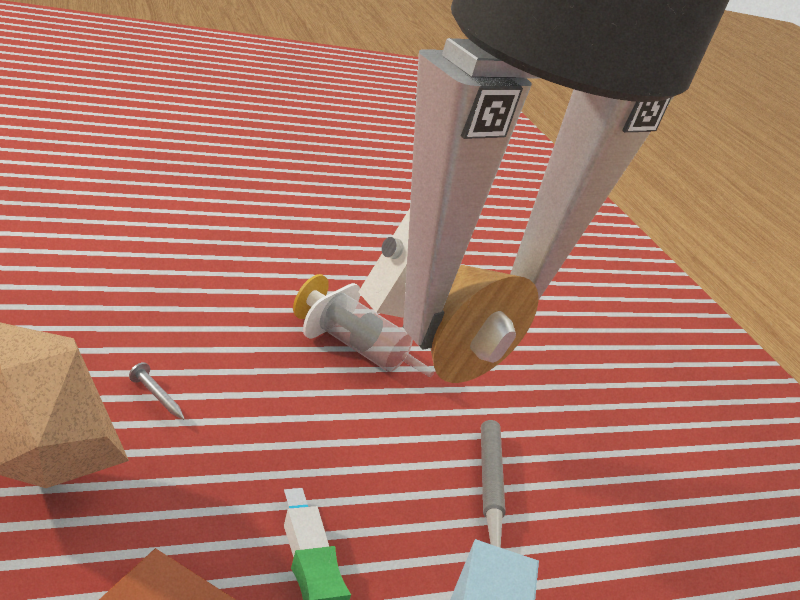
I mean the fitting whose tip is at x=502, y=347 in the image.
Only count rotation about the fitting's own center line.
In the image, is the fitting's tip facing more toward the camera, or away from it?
toward
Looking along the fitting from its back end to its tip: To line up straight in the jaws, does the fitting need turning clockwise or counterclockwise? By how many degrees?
clockwise, 20°
